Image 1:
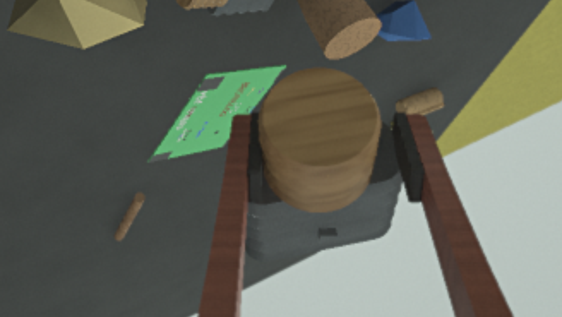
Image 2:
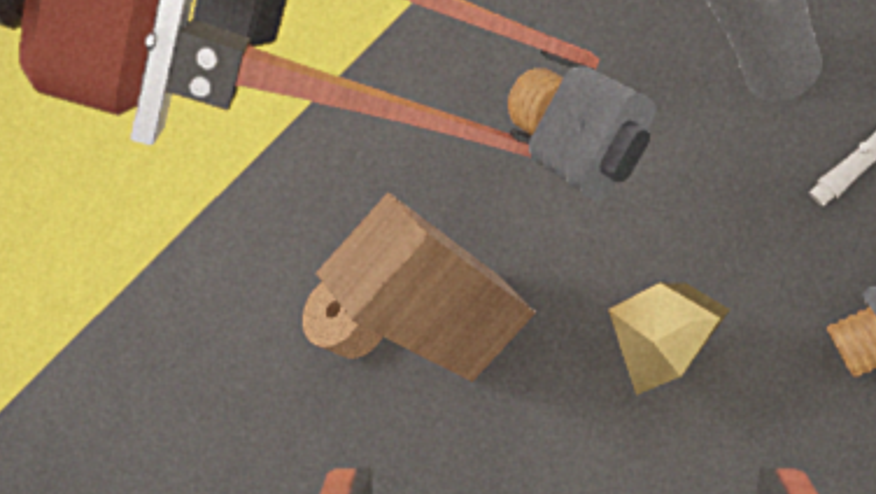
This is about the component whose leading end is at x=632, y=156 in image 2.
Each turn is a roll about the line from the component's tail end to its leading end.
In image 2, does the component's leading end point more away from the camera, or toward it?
toward
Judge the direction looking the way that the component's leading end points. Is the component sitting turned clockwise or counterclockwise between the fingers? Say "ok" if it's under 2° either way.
counterclockwise
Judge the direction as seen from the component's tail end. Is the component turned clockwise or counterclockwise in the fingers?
counterclockwise
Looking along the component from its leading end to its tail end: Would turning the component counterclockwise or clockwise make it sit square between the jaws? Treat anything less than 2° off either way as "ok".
counterclockwise
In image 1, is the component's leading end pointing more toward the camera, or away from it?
away
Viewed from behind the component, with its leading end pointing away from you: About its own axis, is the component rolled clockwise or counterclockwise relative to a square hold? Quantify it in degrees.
counterclockwise, 11°
